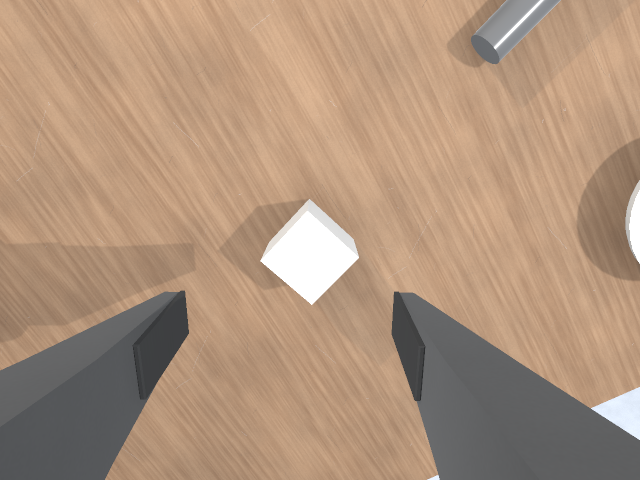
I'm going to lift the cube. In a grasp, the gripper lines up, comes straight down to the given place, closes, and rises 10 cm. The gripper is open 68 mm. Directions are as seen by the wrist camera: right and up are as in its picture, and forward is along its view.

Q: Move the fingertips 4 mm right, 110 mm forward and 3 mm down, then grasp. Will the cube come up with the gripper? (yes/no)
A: no

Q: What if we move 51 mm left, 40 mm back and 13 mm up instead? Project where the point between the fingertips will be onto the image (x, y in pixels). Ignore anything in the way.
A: (56, 287)

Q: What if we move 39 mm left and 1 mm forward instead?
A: (172, 311)

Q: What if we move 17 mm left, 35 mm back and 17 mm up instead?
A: (210, 270)

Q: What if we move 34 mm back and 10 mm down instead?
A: (279, 380)

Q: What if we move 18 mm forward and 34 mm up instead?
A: (293, 213)

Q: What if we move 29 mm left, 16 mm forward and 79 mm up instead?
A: (216, 91)

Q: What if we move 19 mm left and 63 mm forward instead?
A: (260, 289)

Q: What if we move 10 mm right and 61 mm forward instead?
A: (319, 289)
